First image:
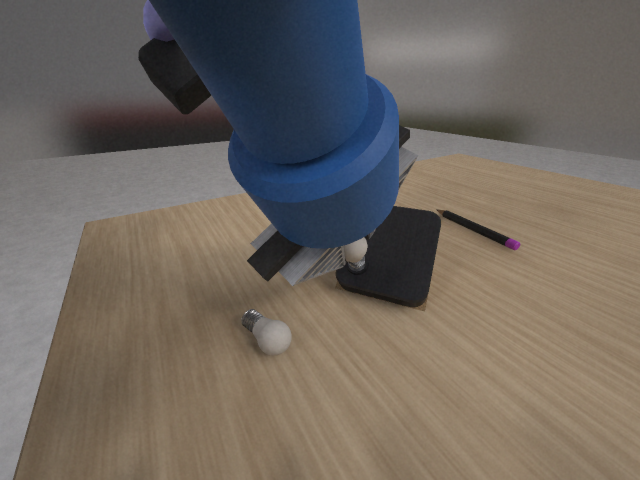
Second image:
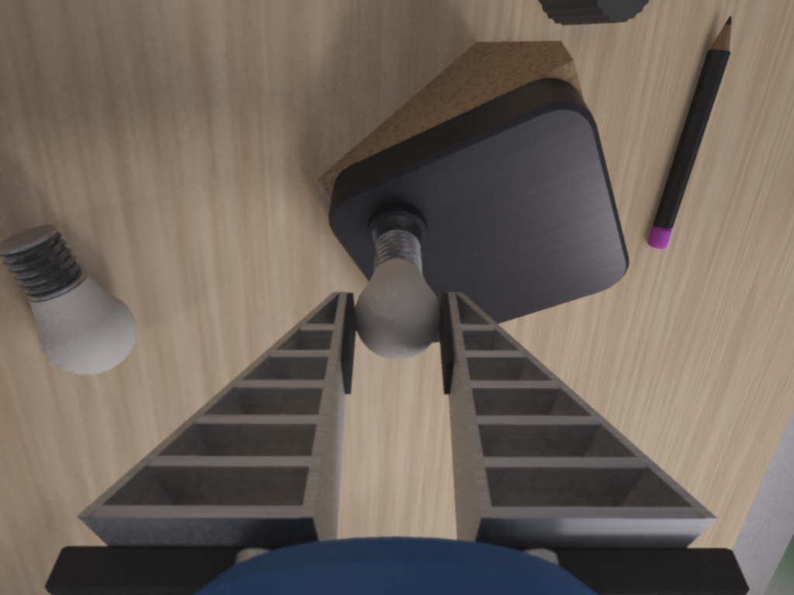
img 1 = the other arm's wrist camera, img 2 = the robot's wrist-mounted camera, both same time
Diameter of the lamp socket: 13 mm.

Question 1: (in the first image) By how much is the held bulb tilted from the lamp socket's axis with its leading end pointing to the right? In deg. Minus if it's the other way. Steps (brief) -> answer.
Leading end at (356, 260)
20 mm back along its center line: (352, 249)
If it were straight, that would be at (352, 249)
The difference has a component of 0.0 px to the left
At about 1.58 px/mm, that's 0.0 / 1.58 = 0.0 mm
Its tail end leans asin(0.0 / 20) = 0° that way
=> 0
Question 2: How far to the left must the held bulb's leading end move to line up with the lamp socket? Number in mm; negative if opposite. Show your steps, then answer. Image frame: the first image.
Leading end at (356, 260), lamp socket at (357, 262)
Gap along the axis ≈ 4.0 mm
Pushed straight in, it lands at (357, 262)
Its miss has a component of 0.4 px to the right
Scale that way ≈ 1.42 px/mm
Offset = 0.4 / 1.42 = 0.3 mm
=> 0.3
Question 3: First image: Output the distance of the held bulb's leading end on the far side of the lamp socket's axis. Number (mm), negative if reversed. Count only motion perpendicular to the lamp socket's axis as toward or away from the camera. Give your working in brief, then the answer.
The first image: leading end at (356, 260), lamp socket at (357, 262)
The second image: leading end at (397, 246), lamp socket at (397, 236)
Let g be the gap along the axis, d the offset away from the first image's camera, and s the offset to the right in the first image
s ≈ 0.3 mm
In the first image it looks 1.2 mm out along the axis: 0.38 g + 0.93 d = 1.2
In the second image it looks 2.7 mm out along the axis: 0.61 g - 0.69 d + 0.39 s = 2.7
Solving: g = 3.9 mm, d = -0.3 mm
=> -0.3
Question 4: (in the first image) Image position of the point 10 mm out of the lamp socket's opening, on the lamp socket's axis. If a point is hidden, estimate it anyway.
(355, 257)
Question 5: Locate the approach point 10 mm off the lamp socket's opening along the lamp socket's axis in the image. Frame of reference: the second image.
(397, 261)
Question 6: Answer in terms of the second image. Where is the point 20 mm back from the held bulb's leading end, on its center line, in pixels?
(397, 301)
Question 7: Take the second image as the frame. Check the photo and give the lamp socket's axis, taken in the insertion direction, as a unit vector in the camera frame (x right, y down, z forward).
[0.00, -0.70, 0.71]
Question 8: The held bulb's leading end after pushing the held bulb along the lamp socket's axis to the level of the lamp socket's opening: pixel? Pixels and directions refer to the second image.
(397, 237)
